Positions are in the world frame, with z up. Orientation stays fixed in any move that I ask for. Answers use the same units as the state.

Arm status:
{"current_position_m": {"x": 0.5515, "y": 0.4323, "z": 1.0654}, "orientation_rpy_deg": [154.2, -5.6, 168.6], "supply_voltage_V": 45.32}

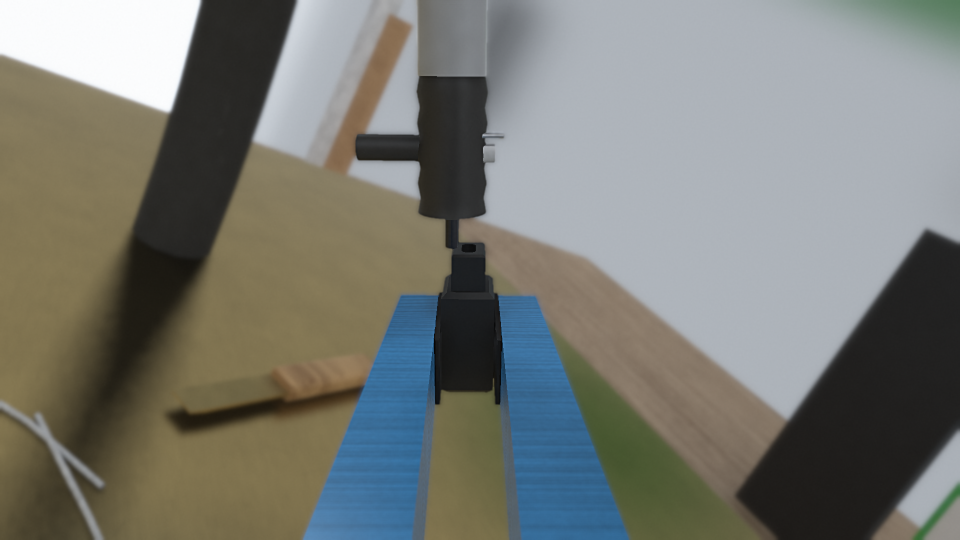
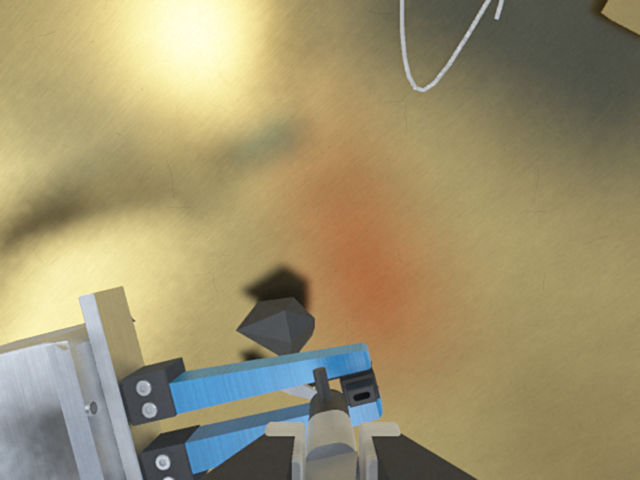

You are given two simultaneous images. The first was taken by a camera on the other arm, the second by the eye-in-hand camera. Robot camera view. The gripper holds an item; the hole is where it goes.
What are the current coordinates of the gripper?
{"x": 0.5515, "y": 0.4323, "z": 1.0654}
